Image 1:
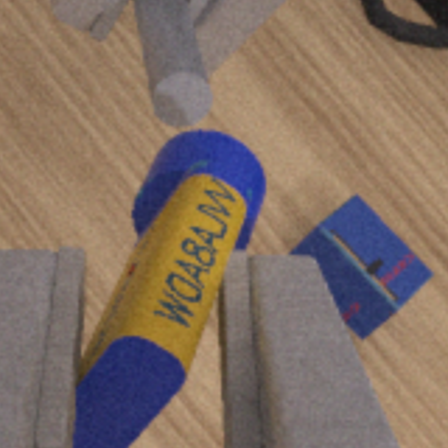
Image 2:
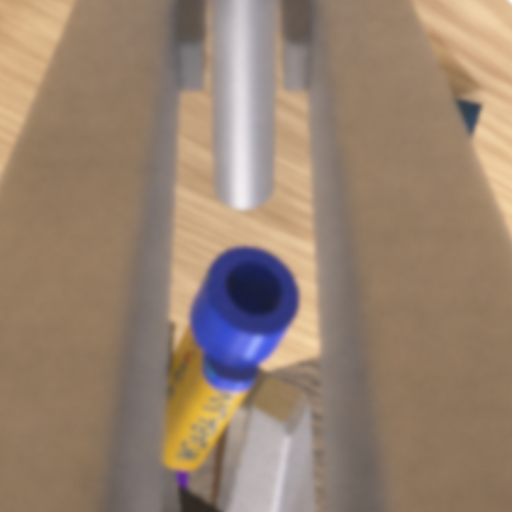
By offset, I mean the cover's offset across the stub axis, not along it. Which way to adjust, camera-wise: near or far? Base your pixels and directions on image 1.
Near.
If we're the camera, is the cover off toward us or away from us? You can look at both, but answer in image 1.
away from us
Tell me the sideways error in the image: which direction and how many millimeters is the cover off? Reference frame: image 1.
Right, 0.9 mm
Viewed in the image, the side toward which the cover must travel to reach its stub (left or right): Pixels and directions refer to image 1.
Left
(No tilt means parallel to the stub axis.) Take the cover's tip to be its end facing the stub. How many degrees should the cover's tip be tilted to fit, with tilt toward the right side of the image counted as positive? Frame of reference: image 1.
-20°
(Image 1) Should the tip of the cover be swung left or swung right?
It should be swung left.
